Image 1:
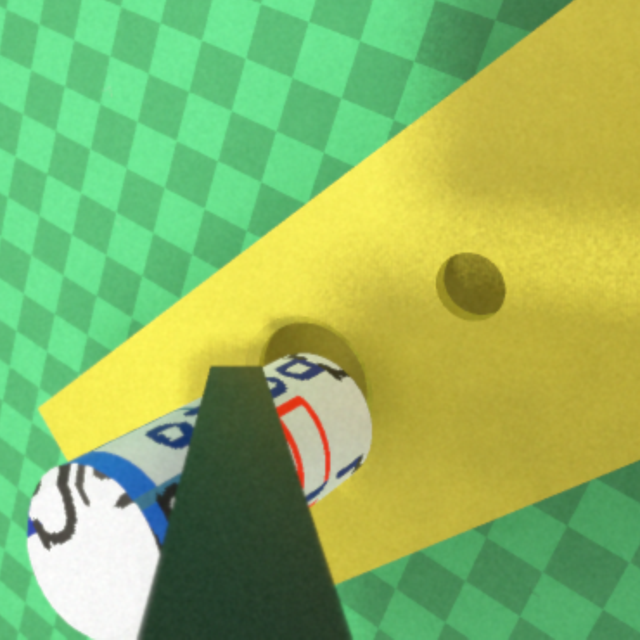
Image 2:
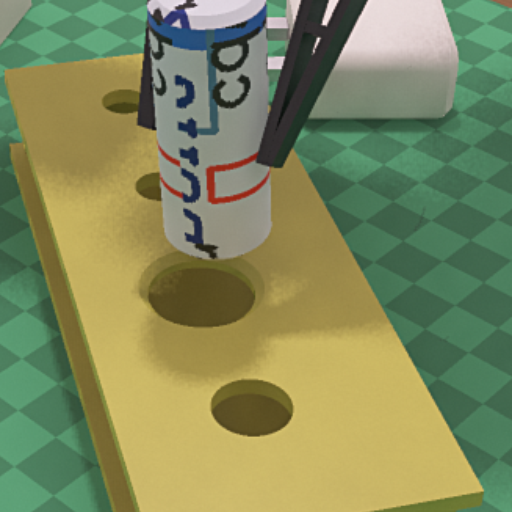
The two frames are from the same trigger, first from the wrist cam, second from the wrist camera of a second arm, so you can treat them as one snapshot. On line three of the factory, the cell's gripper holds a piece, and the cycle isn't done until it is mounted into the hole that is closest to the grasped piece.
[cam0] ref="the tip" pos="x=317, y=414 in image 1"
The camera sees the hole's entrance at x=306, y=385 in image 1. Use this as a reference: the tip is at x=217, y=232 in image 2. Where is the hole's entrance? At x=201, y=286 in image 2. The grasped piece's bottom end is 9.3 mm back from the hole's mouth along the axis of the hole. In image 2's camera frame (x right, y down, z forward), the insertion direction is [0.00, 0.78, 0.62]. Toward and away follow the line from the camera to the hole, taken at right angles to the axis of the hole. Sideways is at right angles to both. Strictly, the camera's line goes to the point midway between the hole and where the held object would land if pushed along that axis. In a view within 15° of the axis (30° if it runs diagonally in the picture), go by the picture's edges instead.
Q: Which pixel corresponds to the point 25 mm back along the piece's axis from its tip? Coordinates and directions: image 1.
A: x=231, y=468
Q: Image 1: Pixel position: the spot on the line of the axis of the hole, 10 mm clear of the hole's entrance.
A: x=278, y=405
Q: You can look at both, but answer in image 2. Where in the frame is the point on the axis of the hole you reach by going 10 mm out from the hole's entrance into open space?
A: x=202, y=247
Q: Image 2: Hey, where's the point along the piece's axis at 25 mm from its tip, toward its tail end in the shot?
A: x=212, y=130
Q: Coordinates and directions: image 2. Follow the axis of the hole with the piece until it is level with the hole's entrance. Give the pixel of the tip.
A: x=216, y=267
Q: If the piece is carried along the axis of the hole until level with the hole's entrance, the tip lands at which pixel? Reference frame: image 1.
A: x=341, y=395
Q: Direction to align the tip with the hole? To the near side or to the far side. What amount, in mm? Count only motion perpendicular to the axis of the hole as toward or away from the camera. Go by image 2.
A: 6 mm to the near side
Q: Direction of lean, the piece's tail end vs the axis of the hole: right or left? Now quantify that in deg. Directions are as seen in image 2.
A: 4° left
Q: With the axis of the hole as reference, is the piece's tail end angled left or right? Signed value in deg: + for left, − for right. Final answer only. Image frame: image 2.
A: 4
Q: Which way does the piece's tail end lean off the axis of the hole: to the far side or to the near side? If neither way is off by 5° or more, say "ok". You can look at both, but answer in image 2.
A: ok
